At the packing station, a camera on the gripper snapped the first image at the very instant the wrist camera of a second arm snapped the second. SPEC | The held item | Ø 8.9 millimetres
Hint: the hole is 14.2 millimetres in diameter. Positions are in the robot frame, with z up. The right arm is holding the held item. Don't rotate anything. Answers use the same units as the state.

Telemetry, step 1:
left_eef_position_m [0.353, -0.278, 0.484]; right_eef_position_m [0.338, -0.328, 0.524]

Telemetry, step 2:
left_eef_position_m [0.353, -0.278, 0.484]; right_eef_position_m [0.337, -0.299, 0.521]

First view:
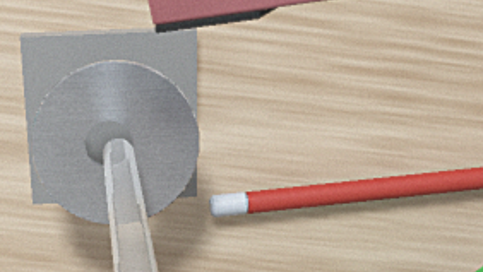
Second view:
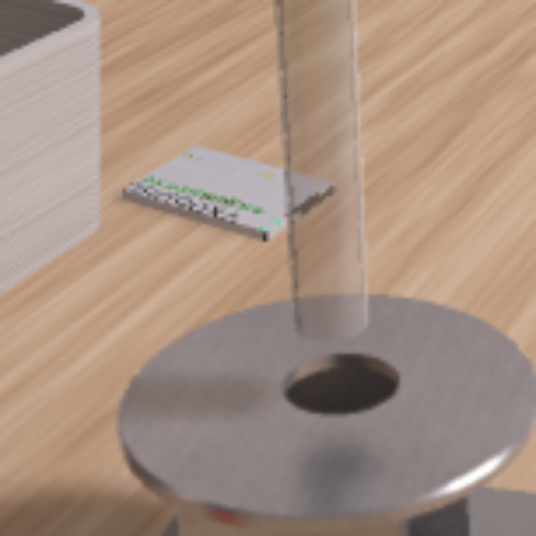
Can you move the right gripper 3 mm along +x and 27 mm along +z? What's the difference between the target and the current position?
[0.003, 0.000, 0.027]
